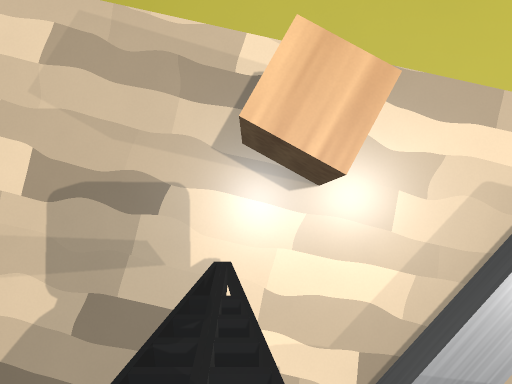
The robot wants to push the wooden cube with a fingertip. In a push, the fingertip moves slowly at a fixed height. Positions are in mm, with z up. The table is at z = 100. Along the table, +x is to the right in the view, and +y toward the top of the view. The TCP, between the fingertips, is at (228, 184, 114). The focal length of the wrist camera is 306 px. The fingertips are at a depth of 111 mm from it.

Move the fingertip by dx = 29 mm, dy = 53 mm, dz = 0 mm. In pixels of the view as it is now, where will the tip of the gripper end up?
(299, 129)

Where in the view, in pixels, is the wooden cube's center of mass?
(309, 112)

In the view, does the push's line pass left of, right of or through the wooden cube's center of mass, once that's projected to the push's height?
Through it

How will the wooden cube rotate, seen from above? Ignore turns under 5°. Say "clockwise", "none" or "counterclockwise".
none

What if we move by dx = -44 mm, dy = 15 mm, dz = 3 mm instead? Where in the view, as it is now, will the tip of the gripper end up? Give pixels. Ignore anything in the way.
(97, 230)
